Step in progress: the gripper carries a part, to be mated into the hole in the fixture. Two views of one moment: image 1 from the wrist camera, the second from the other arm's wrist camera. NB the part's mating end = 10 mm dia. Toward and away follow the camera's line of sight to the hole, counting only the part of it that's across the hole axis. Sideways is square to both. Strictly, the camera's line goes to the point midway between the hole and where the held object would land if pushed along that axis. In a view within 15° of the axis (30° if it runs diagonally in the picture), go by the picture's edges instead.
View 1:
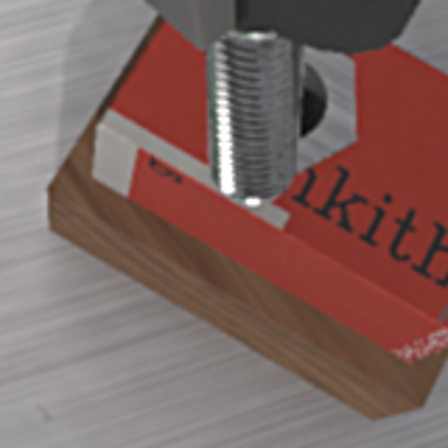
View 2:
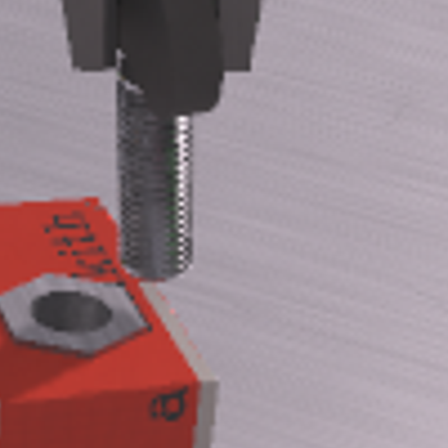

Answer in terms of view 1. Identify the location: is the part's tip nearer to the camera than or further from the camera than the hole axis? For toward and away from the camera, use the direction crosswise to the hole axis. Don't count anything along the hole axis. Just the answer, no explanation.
Nearer

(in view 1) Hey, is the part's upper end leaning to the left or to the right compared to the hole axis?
Left

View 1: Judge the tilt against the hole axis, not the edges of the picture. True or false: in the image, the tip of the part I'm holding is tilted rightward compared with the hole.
True

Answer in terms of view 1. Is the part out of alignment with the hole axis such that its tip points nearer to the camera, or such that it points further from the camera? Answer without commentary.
Nearer
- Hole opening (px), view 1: (283, 97)
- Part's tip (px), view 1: (252, 167)
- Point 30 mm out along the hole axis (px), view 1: (332, 8)
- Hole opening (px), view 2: (70, 311)
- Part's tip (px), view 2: (155, 257)
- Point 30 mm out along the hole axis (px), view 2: (88, 103)
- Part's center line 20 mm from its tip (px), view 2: (156, 143)
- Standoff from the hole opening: 6.5 mm
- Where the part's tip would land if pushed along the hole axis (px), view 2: (151, 300)
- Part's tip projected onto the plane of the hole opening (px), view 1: (245, 181)
